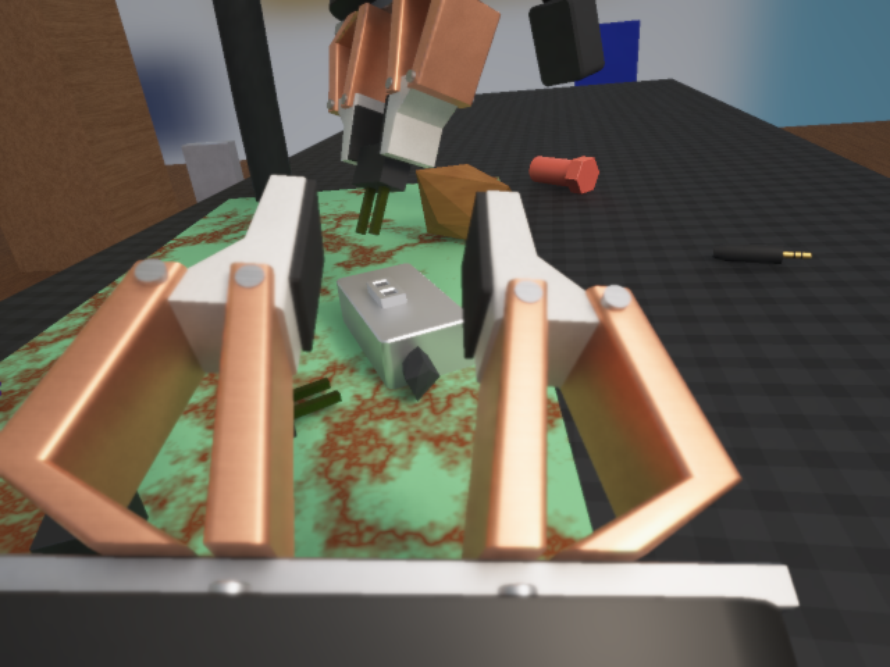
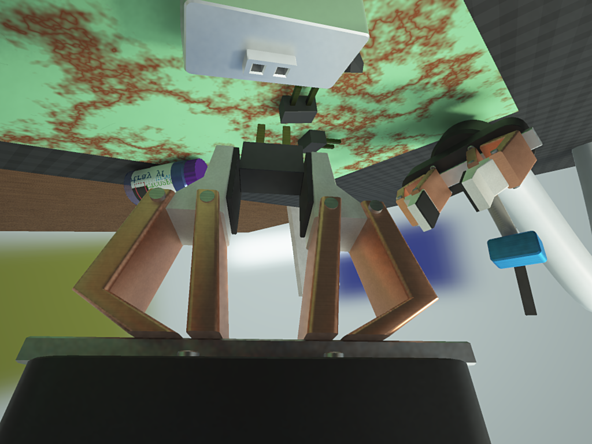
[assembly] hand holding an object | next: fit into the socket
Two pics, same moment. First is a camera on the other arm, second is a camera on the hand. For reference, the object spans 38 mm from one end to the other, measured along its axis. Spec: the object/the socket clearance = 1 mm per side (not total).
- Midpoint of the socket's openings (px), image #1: [385, 287]
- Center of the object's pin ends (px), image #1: [366, 234]
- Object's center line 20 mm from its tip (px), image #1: [377, 190]
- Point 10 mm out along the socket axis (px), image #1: [382, 267]
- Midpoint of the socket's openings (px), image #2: [269, 70]
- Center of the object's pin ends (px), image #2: [273, 128]
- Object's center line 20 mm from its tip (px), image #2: [272, 154]
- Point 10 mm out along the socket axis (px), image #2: [272, 89]
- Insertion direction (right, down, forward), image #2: [-0.13, -0.98, 0.14]
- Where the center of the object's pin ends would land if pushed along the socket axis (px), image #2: [267, 77]
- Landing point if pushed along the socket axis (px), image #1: [375, 289]

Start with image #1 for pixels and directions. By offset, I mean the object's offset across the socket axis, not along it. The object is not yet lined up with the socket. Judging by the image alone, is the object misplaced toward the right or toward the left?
Toward the left

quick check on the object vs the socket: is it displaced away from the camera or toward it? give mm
toward the camera, 1.2 mm

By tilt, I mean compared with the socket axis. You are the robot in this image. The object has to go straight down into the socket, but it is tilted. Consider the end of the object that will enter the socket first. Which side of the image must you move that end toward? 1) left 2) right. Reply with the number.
2

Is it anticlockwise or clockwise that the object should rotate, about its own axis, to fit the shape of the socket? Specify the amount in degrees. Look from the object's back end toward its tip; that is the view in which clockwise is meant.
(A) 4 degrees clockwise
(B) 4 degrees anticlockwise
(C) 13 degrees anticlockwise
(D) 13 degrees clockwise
D

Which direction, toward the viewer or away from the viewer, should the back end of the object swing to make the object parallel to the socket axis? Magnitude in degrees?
Toward, 24 degrees

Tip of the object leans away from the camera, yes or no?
No
